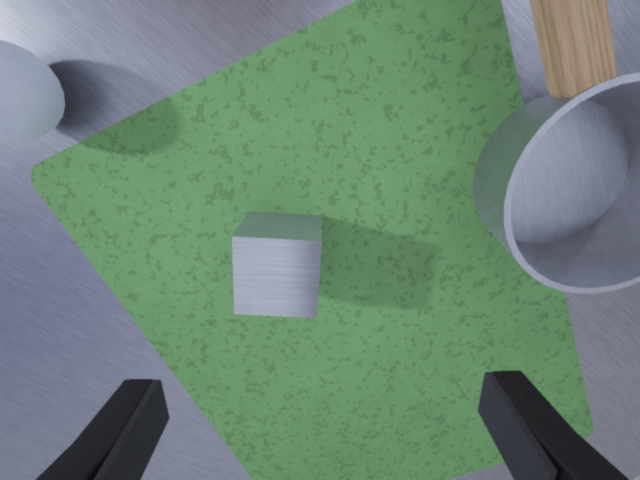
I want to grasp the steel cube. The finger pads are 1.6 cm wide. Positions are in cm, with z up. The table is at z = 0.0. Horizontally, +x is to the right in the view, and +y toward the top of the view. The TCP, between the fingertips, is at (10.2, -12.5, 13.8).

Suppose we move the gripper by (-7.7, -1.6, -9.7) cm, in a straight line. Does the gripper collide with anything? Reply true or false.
true

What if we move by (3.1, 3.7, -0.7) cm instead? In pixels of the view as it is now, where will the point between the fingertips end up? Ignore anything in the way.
(426, 279)

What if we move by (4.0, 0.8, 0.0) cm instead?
(452, 374)

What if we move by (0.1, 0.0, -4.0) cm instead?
(323, 321)

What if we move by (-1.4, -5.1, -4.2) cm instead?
(291, 410)
